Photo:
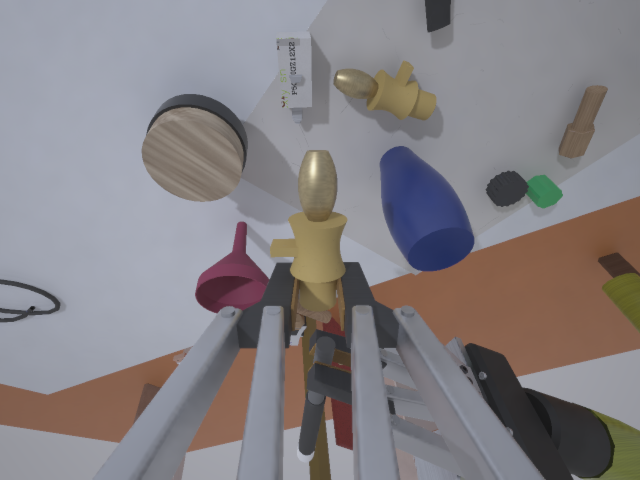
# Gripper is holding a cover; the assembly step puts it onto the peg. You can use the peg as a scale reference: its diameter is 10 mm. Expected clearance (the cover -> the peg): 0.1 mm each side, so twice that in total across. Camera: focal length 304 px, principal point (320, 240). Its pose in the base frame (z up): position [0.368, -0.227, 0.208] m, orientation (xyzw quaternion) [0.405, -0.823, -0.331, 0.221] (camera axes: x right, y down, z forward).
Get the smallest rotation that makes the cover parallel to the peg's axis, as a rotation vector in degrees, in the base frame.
[-9, -8, -5]
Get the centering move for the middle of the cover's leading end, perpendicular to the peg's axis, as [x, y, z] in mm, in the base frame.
[-5.1, -5.5, 0.2]
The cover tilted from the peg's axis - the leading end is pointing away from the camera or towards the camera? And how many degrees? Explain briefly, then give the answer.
If it were straight, the cover would be seen about 46° from end-on
It's seen about 56° from end-on
Its tail end leans 56 - 46 = 10° away from the camera, so its leading end points towards the camera
Answer: Towards, 10°
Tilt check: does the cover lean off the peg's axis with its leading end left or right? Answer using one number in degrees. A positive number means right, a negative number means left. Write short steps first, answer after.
Leading end at (317, 301)
50 mm back along its center line: (317, 193)
If it were straight, that would be at (332, 203)
The difference has a component of 17.4 px left
At about 2.61 px/mm, that's 17.4 / 2.61 = 6.7 mm
Its tail end leans asin(6.7 / 50) = 8° that way, so its leading end points right
Answer: 8
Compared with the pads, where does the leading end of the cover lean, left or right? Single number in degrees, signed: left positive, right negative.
0
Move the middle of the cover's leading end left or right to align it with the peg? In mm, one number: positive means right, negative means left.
7.3
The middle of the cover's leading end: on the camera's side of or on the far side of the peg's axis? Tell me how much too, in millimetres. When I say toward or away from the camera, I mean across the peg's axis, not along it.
Camera's side, 1.7 mm
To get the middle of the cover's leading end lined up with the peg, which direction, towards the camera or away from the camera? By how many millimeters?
Away, 1.7 mm
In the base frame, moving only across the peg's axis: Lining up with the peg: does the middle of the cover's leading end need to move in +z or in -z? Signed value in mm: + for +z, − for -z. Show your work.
Move right ≈ 7.3 mm, along [-0.62, -0.74, 0.25]
Move away from the camera ≈ 1.7 mm, along [-0.33, -0.05, -0.94]
z: 7.3 × 0.25 + 1.7 × -0.94 = 0.2 mm
Answer: 0.2
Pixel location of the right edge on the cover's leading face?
(336, 302)
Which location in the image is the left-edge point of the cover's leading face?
(299, 299)
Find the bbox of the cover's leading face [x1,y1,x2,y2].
[299, 291, 336, 311]
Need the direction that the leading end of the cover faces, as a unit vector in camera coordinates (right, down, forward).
[0.00, 0.93, 0.38]
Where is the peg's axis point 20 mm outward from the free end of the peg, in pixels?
(330, 317)
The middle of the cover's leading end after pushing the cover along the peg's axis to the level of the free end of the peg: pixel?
(311, 344)
